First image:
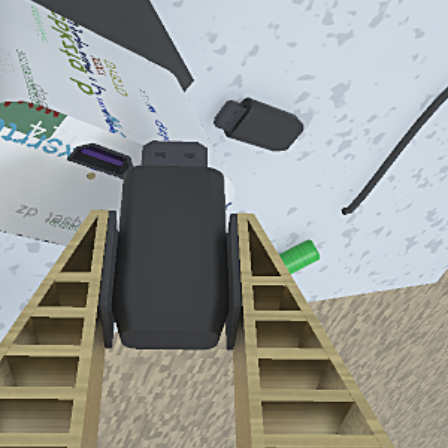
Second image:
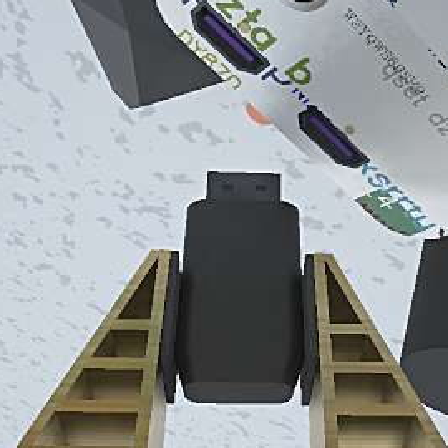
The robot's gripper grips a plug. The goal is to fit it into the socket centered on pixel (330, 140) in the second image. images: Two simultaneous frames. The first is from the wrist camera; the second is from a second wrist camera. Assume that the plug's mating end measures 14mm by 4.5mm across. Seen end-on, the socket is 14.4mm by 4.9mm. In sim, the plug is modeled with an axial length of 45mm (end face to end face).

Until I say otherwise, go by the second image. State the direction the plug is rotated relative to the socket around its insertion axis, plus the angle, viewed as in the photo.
counterclockwise, 39.1°

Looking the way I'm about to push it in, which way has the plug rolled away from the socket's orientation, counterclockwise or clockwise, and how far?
Counterclockwise, 39.1°.

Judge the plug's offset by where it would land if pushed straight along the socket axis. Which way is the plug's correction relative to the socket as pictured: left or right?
Right

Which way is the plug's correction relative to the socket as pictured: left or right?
Right

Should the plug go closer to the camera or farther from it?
Closer

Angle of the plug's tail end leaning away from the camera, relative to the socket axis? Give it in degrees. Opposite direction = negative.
-7.4

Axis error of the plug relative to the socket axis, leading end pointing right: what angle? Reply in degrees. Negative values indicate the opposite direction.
-18.1

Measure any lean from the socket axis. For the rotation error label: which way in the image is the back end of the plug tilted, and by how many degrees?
Right, 18.1°
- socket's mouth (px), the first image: (103, 159)
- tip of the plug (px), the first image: (175, 147)
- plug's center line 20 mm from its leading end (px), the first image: (173, 221)
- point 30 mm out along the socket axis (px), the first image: (140, 261)
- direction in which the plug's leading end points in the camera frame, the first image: [-0.01, -0.76, 0.65]
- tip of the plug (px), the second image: (244, 179)
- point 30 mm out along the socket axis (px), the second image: (279, 262)
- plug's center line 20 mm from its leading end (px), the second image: (242, 261)
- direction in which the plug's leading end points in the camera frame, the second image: [-0.01, -0.76, 0.65]
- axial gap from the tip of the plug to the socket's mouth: 8.7 mm
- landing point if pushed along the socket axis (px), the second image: (259, 148)
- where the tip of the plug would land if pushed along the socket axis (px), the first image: (162, 121)

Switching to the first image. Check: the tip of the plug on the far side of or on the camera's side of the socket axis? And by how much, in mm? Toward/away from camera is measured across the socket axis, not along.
4.1 mm to the camera's side

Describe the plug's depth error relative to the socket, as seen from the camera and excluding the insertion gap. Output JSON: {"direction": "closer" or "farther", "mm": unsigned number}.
{"direction": "closer", "mm": 4.1}
